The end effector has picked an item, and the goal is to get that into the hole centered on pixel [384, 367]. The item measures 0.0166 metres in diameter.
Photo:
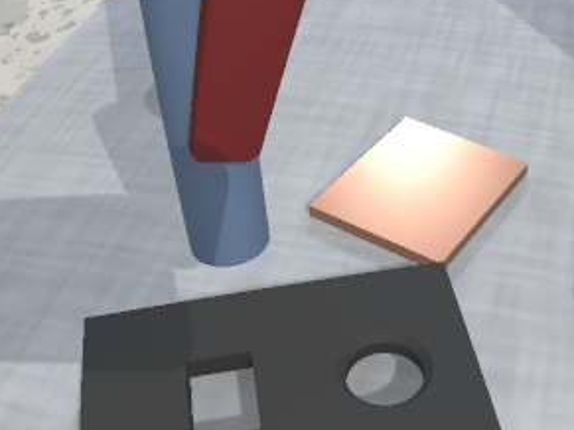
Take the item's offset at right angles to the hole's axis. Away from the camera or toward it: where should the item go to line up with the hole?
Toward it

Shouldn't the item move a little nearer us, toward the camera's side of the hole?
Yes

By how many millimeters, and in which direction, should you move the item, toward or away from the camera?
16.0 mm toward the camera

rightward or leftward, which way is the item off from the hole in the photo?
leftward

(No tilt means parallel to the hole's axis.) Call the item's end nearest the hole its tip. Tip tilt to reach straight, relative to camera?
3° away from the camera.
